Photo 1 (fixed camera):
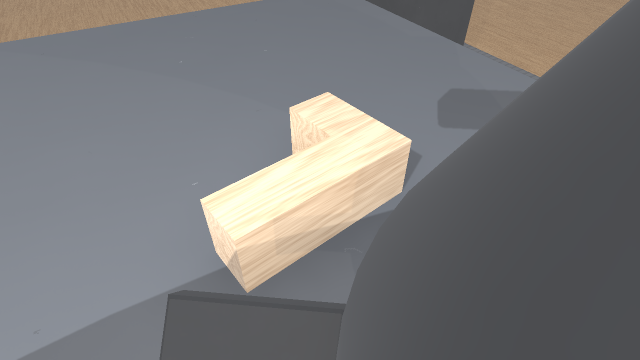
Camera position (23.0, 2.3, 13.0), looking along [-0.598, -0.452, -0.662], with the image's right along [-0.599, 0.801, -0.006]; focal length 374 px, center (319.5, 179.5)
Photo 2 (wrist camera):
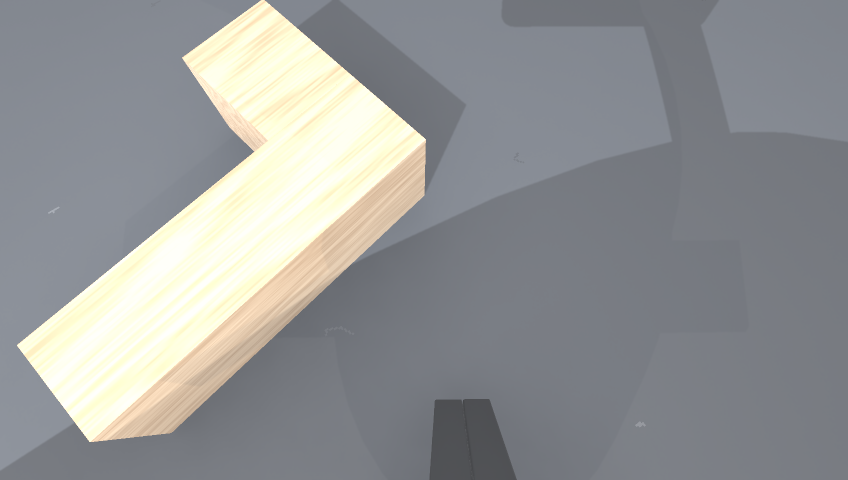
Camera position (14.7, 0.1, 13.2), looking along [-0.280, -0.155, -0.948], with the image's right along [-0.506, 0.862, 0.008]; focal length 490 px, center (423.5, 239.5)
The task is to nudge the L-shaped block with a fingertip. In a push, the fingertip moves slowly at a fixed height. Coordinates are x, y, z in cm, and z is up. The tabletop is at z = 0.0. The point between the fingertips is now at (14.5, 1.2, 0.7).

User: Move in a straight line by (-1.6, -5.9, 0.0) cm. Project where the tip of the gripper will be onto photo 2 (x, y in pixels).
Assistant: (296, 244)

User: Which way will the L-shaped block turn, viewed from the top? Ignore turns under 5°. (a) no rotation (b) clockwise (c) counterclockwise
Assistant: a

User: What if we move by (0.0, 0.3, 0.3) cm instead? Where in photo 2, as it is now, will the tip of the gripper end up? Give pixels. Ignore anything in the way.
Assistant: (475, 429)
